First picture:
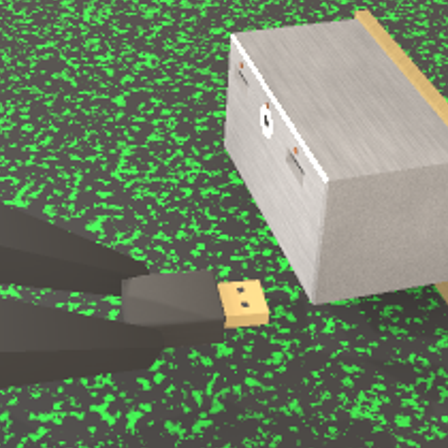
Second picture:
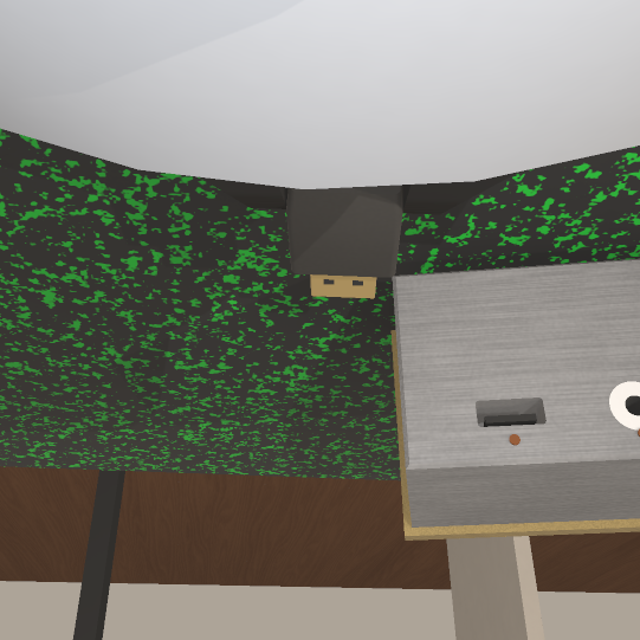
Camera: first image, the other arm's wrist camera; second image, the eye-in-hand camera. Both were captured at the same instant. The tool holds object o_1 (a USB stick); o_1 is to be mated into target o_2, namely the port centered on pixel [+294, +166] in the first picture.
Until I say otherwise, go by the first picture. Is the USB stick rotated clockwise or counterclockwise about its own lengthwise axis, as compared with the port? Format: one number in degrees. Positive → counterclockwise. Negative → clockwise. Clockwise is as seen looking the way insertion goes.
-4
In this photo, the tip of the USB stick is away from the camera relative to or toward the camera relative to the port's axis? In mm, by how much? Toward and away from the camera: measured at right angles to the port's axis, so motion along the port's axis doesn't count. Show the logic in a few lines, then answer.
The first picture: tip at (263, 301), port at (294, 166)
The second picture: tip at (343, 287), port at (510, 412)
Let g be the gap along the axis, d the offset away from the first picture's camera, and s the offset downward in the first picture
s ≈ 33.9 mm
In the first picture it looks 13.2 mm out along the axis: 0.94 g + 0.33 d - 0.02 s = 13.2
In the second picture it looks 15.1 mm out along the axis: 0.38 g + 0.79 d + 0.48 s = 15.1
Solving: g = 18.4 mm, d = -10.3 mm
Answer: toward, 10.3 mm
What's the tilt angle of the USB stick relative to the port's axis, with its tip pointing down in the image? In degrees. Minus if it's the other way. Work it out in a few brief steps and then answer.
Tip at (263, 301)
30 mm back along its center line: (149, 312)
If it were straight, that would be at (151, 321)
The difference has a component of 9.1 px up in the image
At about 3.99 px/mm, that's 9.1 / 3.99 = 2.3 mm
Its tail end leans asin(2.3 / 30) = 4° that way, so its tip points down in the image
Answer: 4
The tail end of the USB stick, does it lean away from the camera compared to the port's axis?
yes
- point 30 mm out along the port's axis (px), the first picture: (189, 182)
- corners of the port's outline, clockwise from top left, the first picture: (287, 146), (303, 172), (302, 188), (285, 161)
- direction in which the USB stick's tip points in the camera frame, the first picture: [0.98, -0.06, 0.18]
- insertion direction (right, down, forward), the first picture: [0.96, -0.12, 0.26]
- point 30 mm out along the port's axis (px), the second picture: (523, 341)
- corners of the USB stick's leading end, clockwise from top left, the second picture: (312, 276), (375, 278), (374, 299), (311, 296)
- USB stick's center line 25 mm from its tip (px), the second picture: (344, 210)
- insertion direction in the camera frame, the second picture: [0.12, 0.58, 0.81]
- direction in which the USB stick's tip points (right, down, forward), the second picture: [0.01, 0.58, 0.82]
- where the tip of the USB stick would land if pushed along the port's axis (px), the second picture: (351, 331)
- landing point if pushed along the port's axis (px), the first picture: (328, 290)
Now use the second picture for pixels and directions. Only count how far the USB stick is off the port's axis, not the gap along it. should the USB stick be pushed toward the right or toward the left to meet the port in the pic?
toward the right
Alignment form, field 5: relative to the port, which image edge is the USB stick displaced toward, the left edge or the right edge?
Left edge
